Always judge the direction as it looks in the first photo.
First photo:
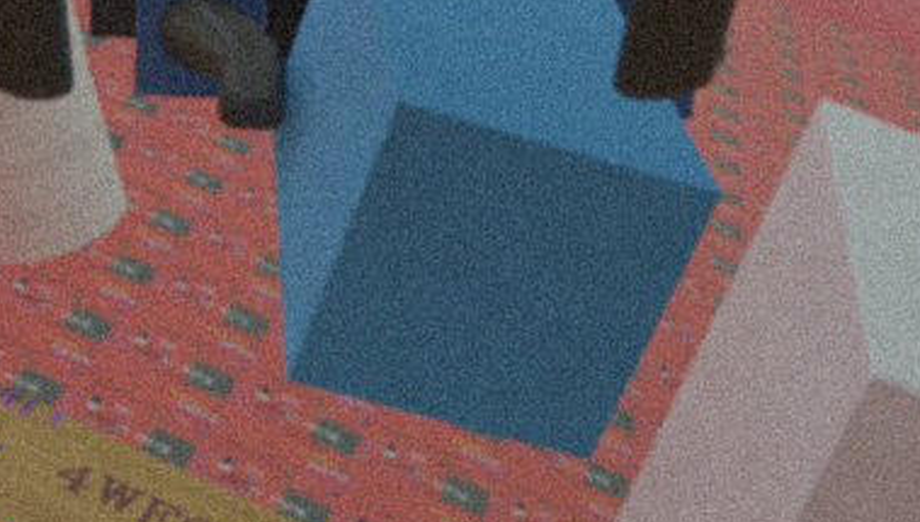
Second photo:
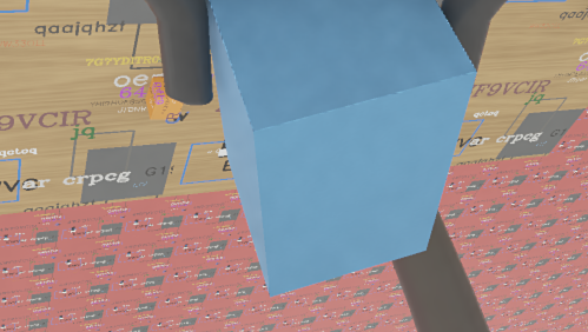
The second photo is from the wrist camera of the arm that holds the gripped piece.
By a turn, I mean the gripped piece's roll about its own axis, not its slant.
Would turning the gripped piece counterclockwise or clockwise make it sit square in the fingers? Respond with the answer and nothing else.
counterclockwise
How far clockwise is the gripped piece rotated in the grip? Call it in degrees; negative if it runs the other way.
16
